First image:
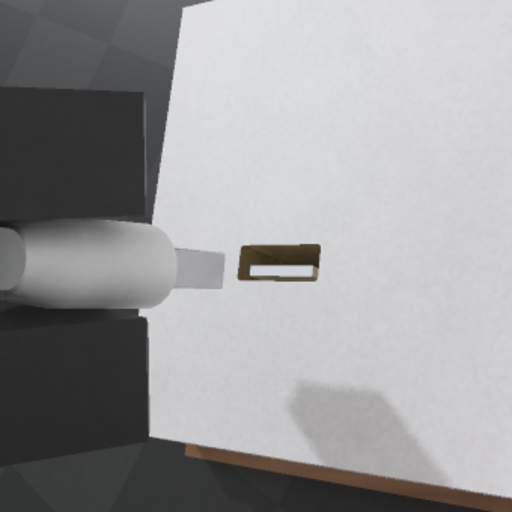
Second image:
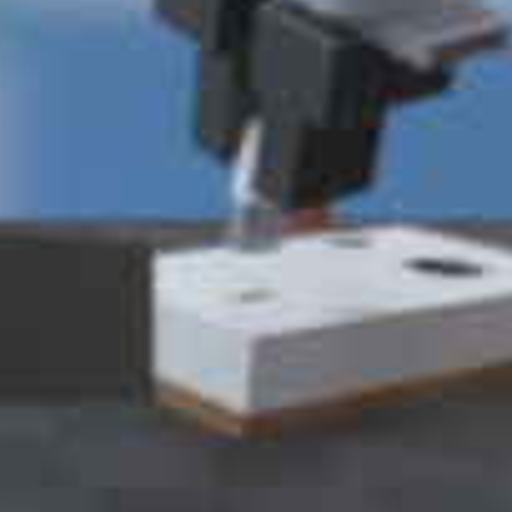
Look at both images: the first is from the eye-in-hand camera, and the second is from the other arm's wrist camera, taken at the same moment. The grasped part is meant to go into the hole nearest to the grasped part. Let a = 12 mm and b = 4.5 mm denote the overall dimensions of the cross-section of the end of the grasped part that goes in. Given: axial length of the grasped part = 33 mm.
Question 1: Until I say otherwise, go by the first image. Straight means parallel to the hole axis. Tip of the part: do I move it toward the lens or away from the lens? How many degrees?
Toward the lens, 6°
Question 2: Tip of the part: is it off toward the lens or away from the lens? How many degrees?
Away from the lens, 6°
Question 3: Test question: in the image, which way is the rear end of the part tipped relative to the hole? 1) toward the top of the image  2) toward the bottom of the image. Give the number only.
2
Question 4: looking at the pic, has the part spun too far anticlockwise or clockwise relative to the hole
clockwise
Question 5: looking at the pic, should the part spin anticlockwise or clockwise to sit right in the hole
anticlockwise
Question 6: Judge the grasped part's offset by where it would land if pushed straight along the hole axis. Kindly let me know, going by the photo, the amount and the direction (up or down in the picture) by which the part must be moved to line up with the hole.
Up, 4.7 mm
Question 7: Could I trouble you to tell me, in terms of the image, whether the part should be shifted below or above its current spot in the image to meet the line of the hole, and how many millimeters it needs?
Above, 4.7 mm
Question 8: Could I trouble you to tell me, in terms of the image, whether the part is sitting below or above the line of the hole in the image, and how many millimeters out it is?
Below, 4.7 mm
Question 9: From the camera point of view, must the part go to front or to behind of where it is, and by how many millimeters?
To front, 4.1 mm
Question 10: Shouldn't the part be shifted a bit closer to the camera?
Yes
